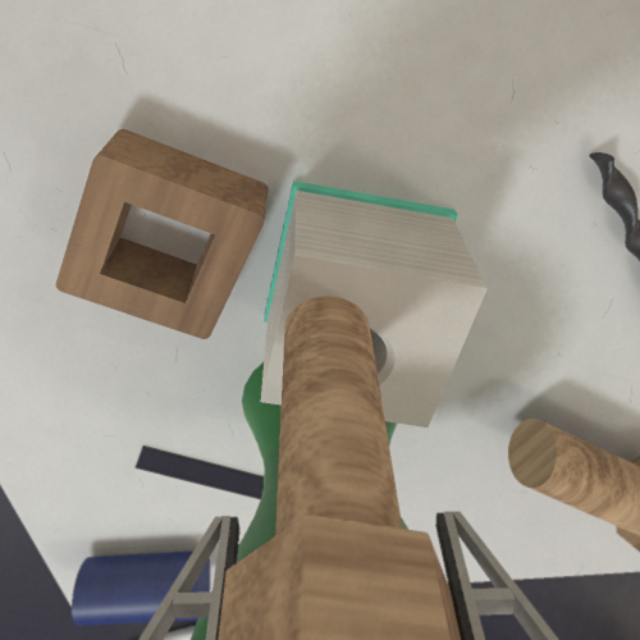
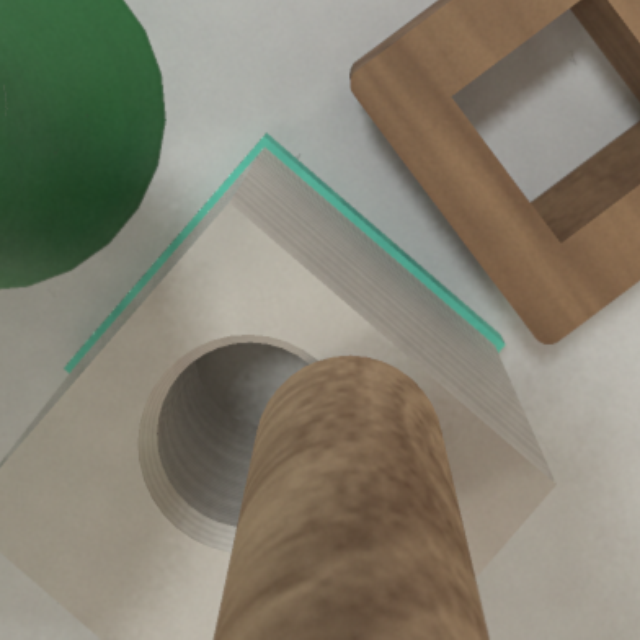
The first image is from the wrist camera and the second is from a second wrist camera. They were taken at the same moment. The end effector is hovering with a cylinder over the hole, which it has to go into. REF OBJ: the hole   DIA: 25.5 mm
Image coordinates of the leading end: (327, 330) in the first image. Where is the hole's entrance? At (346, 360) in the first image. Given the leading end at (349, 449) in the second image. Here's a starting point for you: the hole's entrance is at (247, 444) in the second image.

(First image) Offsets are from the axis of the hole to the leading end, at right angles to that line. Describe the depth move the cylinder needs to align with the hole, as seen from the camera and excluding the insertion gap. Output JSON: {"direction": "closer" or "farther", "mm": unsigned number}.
{"direction": "farther", "mm": 12.7}

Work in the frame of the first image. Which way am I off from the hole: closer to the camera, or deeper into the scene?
Closer to the camera.
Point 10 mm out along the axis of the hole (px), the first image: (349, 387)
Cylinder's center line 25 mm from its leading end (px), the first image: (331, 400)
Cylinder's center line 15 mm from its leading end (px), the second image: (350, 537)
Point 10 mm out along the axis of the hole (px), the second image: (234, 498)
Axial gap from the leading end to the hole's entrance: 0.2 mm
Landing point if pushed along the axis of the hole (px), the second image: (349, 448)
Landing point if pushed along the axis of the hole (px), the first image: (326, 329)

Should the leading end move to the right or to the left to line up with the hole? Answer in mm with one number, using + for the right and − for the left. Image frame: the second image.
-13.6
